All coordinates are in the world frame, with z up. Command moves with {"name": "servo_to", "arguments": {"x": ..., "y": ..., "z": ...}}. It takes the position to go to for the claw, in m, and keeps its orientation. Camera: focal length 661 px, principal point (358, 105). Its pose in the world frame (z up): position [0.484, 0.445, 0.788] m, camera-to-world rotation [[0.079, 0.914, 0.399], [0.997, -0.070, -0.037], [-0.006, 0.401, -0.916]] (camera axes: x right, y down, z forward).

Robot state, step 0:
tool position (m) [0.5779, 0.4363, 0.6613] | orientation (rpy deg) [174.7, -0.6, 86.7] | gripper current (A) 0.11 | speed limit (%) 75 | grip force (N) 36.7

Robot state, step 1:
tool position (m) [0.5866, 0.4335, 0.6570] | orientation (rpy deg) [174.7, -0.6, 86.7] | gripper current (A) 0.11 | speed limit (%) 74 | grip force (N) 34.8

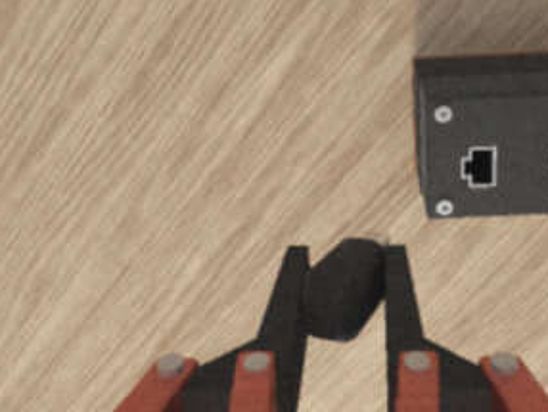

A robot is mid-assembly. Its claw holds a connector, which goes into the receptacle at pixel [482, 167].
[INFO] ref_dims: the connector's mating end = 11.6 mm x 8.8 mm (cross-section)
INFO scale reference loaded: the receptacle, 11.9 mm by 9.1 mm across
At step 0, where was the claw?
[0.5779, 0.4363, 0.6613]

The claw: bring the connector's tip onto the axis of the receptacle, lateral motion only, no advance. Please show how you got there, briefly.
Now at [0.5866, 0.4335, 0.6570]
Move by [-0.0094, 0.0332, -0.0008]
x: 0.5866 - 0.0094 = 0.5772
y: 0.4335 + 0.0332 = 0.4667
z: 0.6570 - 0.0008 = 0.6562
=> {"name": "servo_to", "arguments": {"x": 0.5772, "y": 0.4667, "z": 0.6562}}

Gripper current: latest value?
0.11 A

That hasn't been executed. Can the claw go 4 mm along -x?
{"name": "servo_to", "arguments": {"x": 0.5826, "y": 0.4335, "z": 0.6570}}
